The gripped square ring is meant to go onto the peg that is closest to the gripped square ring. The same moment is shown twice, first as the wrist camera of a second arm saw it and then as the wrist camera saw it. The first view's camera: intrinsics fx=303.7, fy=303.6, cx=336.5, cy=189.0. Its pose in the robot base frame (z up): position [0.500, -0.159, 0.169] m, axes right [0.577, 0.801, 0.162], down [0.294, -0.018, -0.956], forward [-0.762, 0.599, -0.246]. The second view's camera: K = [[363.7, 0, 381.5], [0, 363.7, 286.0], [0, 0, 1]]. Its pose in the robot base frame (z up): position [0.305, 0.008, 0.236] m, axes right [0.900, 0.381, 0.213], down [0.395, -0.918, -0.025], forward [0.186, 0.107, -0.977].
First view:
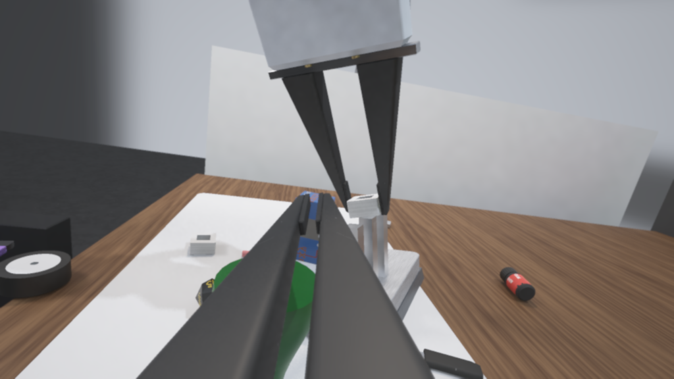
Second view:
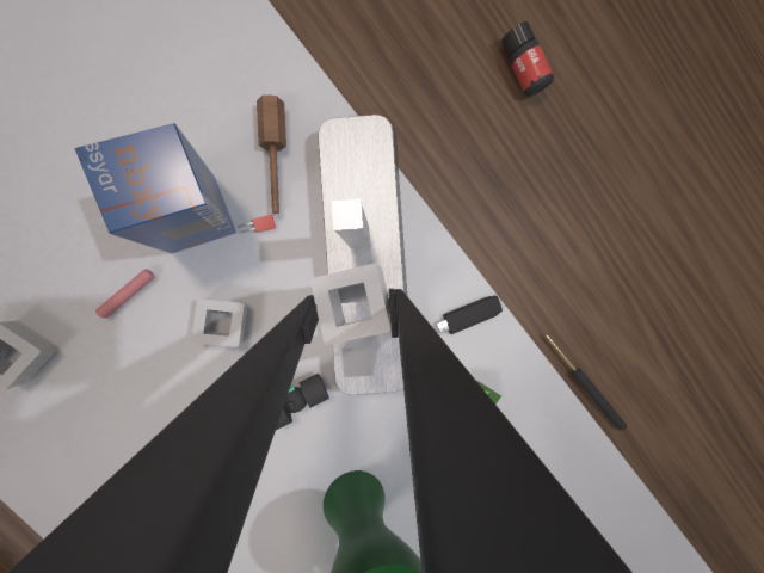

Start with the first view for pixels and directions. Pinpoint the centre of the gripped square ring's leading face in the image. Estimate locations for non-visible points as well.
[367, 213]
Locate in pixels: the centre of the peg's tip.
[367, 216]
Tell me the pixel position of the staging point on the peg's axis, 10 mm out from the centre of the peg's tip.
[367, 205]
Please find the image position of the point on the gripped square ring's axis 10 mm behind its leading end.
[365, 202]
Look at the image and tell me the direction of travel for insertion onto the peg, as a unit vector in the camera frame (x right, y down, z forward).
[0.05, 0.99, 0.14]
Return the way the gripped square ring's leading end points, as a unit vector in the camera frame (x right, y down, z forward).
[0.16, 0.98, 0.09]
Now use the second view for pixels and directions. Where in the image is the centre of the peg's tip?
[352, 288]
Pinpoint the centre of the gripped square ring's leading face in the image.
[358, 302]
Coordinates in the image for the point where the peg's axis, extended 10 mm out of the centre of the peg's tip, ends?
[349, 288]
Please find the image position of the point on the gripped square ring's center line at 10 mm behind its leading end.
[352, 304]
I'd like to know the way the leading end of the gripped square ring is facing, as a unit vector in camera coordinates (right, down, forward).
[0.15, -0.01, 0.99]
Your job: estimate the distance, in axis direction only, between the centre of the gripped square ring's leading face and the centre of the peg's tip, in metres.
0.004 m
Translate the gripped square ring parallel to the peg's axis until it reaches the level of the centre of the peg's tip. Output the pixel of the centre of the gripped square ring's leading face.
[358, 302]
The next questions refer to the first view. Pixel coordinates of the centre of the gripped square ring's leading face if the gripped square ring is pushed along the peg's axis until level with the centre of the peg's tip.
[367, 218]
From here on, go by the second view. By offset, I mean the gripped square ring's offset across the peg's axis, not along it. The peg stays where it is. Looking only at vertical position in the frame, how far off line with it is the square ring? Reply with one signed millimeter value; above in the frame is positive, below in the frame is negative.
-6 mm
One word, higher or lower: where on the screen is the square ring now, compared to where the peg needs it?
lower
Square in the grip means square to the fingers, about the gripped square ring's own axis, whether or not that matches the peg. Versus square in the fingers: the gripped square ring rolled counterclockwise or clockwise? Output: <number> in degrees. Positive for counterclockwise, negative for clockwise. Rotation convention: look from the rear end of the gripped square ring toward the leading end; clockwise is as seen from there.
9
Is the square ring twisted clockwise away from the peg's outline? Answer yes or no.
No
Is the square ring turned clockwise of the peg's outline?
No.
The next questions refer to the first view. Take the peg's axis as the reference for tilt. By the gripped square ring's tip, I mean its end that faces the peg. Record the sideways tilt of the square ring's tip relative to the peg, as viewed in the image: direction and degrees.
Right, 7°
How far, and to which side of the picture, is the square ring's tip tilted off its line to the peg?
7° to the right
